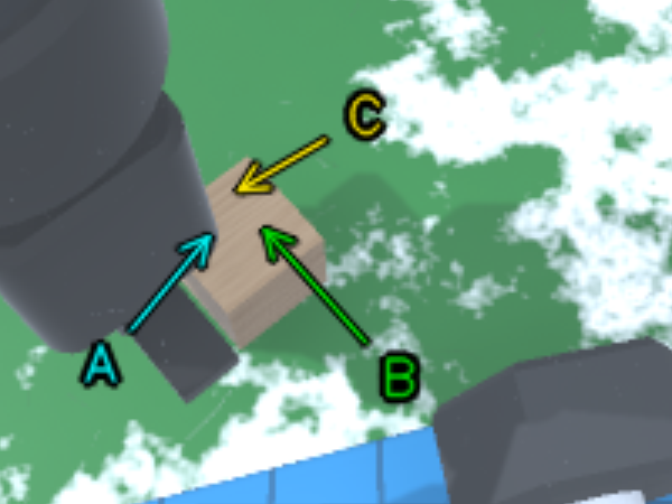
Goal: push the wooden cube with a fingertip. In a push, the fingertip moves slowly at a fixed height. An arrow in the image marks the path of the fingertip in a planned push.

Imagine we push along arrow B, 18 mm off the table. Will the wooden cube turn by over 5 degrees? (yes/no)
yes
